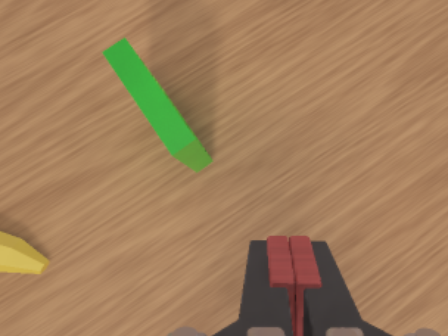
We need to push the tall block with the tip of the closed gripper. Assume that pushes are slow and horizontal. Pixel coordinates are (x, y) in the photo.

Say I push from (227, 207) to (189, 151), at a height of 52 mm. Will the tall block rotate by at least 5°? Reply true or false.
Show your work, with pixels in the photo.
In the photo, it goes mostly up.
The center of mass is at (166, 115).
The push's line passes through the center of mass.
Pushing up, through the center of mass, slides it with almost no turn.
Answer: false
